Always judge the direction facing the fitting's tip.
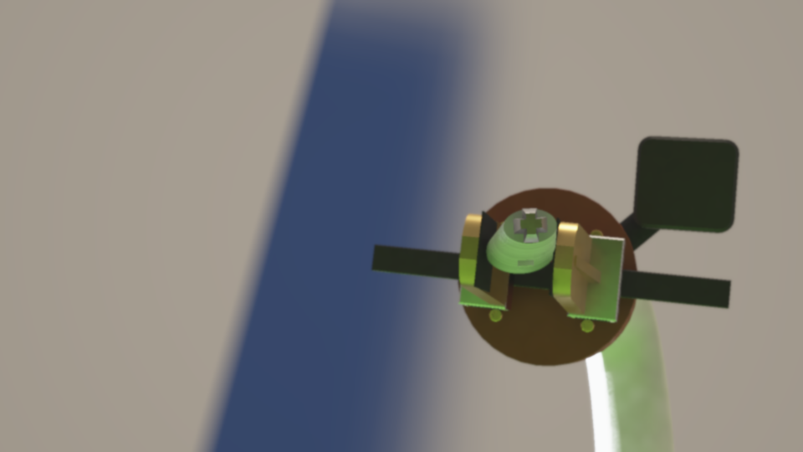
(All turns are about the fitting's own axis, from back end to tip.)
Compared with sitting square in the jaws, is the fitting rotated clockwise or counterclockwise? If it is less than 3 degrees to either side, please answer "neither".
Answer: Counterclockwise
